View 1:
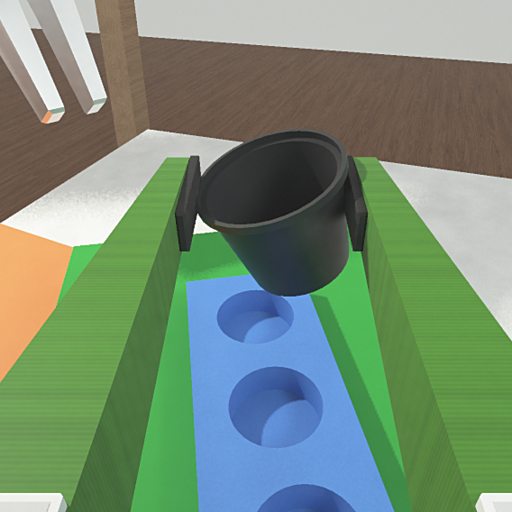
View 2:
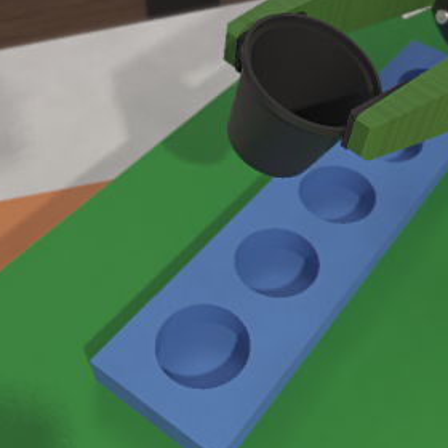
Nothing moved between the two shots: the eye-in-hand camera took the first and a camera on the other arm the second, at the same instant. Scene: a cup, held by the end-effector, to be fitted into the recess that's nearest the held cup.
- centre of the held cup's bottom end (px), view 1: (300, 257)
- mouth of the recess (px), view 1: (275, 403)
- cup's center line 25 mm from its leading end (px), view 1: (271, 181)
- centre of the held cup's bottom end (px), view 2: (271, 138)
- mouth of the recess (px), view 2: (276, 261)
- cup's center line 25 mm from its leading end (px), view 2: (310, 76)
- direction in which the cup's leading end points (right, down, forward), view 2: [-0.36, 0.48, 0.80]
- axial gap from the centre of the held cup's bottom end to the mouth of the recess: 53 mm
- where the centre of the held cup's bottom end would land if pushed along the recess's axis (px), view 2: (259, 254)
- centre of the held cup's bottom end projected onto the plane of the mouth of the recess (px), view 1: (295, 397)
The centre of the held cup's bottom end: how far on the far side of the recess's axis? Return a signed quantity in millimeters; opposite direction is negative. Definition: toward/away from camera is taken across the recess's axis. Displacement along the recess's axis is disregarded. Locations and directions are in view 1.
3
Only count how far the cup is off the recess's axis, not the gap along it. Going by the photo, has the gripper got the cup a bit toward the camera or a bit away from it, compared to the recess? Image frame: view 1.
A bit away from the camera, 3 mm.
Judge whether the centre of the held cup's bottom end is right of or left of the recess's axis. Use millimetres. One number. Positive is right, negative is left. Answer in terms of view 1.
6
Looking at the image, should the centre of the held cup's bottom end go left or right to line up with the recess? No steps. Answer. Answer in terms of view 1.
left
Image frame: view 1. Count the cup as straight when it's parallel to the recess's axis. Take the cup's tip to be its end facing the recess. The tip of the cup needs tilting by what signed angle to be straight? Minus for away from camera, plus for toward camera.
+9°
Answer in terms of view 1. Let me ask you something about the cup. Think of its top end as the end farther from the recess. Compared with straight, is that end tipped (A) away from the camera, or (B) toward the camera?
B
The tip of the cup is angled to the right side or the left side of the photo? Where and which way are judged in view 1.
It is angled to the right side.
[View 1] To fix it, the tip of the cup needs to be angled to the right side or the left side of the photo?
It needs to be angled to the left side.
